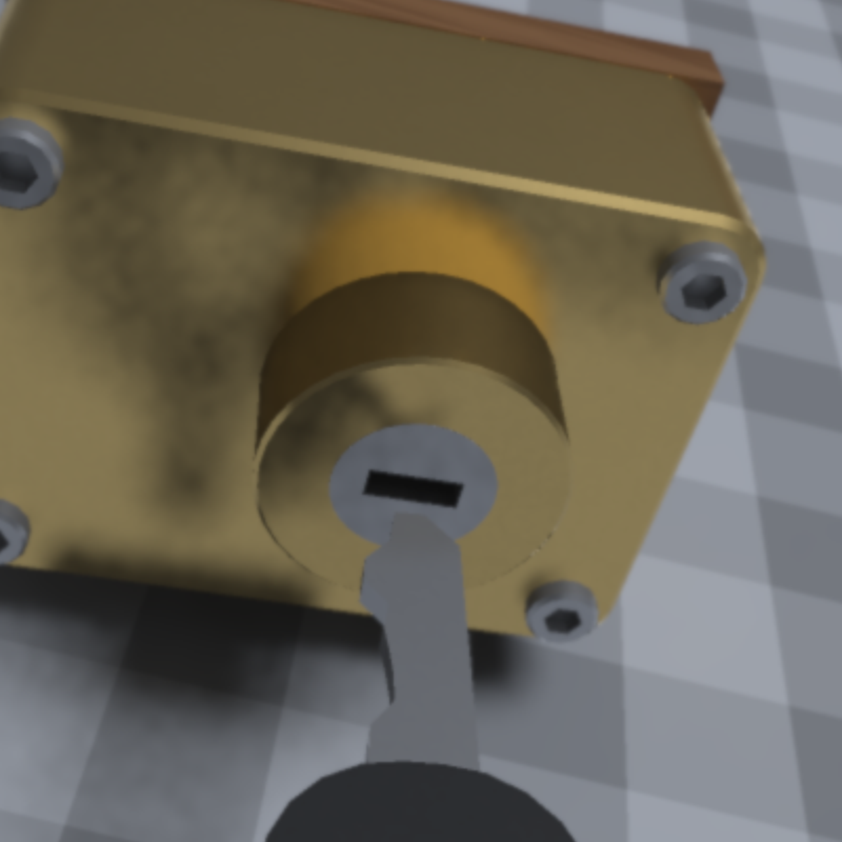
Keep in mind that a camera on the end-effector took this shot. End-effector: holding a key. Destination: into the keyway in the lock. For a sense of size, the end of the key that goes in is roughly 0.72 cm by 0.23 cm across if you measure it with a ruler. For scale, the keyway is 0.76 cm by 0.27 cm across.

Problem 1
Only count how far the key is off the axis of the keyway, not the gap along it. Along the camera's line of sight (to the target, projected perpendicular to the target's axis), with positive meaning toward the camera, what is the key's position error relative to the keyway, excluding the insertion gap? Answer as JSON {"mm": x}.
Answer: {"mm": 1}
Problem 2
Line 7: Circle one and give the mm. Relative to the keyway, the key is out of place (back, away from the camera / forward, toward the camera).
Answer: Forward, toward the camera, 1 mm
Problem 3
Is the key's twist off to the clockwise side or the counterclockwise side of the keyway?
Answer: counterclockwise
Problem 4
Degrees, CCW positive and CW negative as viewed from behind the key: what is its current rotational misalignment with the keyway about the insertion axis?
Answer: 4.3°
